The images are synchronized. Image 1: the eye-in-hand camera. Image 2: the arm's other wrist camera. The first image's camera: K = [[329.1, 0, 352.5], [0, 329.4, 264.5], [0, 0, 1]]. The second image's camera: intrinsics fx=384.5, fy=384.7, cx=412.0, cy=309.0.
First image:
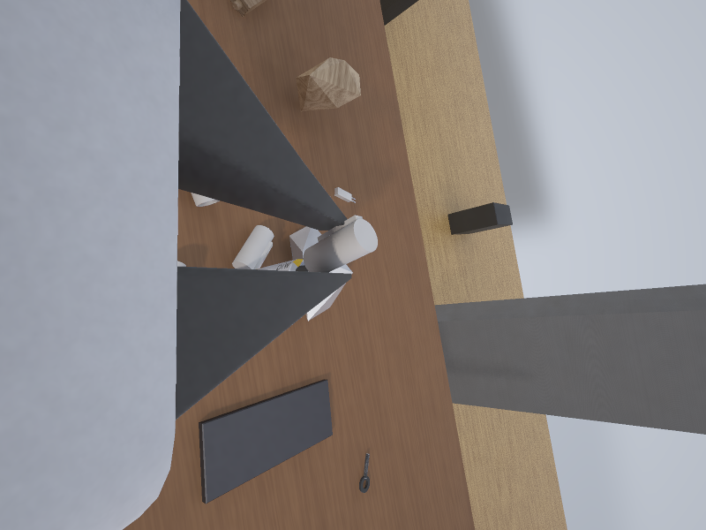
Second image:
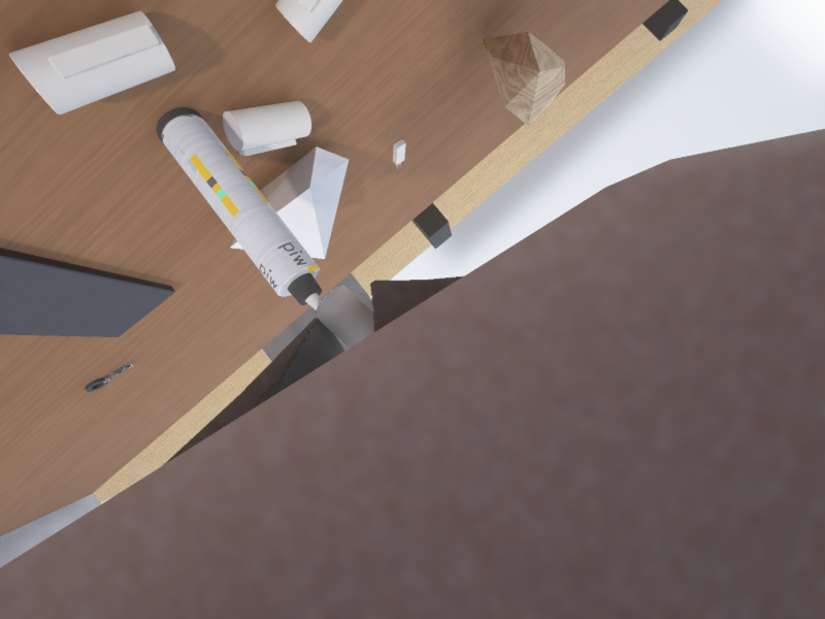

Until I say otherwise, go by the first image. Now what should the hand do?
Swing the gripped marker cap's rear end 11 degrees down in the image, pivoting on its leading end. Move the gripped marker cap 6 mm down in the image and 2 mm away from the camera. Then guide it straight on.
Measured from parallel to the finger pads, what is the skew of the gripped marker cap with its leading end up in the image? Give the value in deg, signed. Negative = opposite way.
-17
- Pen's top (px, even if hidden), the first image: x=318, y=272
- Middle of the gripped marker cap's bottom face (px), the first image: x=315, y=261
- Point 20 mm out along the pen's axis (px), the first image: x=347, y=266
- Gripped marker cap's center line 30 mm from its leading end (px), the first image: x=357, y=239
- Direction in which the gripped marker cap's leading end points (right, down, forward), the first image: [-0.71, 0.33, 0.62]
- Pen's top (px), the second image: x=319, y=307
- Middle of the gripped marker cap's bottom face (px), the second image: x=330, y=301
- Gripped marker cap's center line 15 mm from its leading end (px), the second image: x=359, y=327
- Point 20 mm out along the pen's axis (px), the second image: x=351, y=349
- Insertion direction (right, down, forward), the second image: [-0.62, -0.77, 0.11]
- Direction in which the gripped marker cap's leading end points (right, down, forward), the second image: [-0.75, -0.64, 0.14]
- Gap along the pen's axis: 2 mm
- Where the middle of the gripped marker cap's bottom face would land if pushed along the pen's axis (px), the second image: x=327, y=298
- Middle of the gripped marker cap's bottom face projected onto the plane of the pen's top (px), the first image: x=313, y=262
